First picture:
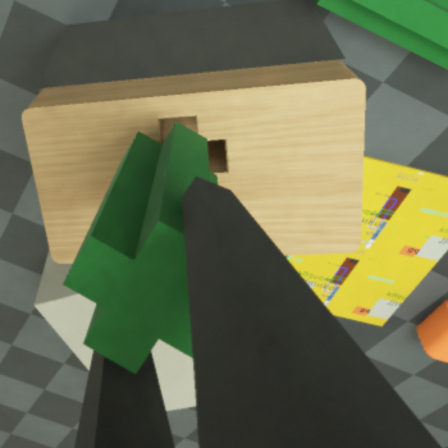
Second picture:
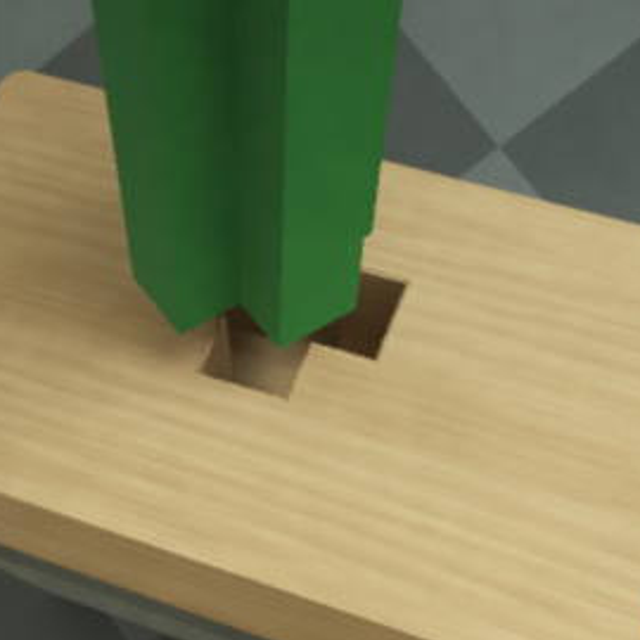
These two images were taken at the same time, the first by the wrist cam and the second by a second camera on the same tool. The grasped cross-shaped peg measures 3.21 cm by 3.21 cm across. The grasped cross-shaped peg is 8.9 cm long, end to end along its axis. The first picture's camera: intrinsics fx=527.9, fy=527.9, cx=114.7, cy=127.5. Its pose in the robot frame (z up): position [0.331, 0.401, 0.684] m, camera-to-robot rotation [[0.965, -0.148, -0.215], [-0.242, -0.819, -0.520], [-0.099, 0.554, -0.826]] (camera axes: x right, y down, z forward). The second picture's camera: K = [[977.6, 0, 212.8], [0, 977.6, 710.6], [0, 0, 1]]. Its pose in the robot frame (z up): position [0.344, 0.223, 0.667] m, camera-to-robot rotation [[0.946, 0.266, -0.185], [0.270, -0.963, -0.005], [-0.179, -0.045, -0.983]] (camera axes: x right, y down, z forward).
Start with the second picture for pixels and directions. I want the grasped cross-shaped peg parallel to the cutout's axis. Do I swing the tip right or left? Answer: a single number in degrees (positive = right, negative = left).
4

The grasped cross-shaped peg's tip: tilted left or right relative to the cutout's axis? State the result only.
Left

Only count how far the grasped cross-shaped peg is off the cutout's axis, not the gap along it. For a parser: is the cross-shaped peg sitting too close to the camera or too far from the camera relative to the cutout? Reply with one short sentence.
It is too far from the camera.

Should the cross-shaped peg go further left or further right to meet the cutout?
right

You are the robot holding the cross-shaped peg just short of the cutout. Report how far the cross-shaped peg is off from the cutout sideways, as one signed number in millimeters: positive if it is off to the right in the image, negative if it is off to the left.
-4 mm

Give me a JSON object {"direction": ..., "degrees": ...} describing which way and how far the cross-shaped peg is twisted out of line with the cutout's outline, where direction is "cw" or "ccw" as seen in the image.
{"direction": "cw", "degrees": 35}

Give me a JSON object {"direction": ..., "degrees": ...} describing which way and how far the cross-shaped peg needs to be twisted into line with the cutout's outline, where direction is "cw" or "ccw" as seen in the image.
{"direction": "ccw", "degrees": 35}

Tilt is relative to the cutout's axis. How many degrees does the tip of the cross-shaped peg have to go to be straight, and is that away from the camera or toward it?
8°, away from the camera

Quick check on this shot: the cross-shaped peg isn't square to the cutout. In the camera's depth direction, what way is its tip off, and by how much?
Toward the camera, 8°
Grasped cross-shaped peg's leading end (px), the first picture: (168, 167)
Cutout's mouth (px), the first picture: (181, 159)
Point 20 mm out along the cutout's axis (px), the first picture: (180, 185)
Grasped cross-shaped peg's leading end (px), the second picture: (253, 255)
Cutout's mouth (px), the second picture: (283, 288)
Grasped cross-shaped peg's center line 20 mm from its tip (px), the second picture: (252, 124)
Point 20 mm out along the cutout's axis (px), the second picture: (278, 184)
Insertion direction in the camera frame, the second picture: [0.10, 0.24, 0.97]
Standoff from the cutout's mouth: 6 mm
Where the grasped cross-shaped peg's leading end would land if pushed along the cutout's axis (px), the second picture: (255, 281)
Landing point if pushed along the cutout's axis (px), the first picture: (169, 160)

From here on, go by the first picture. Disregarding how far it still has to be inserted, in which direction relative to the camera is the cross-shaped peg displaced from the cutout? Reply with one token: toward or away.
away

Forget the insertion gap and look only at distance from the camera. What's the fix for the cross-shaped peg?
Move it toward the camera.

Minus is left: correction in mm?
4 mm
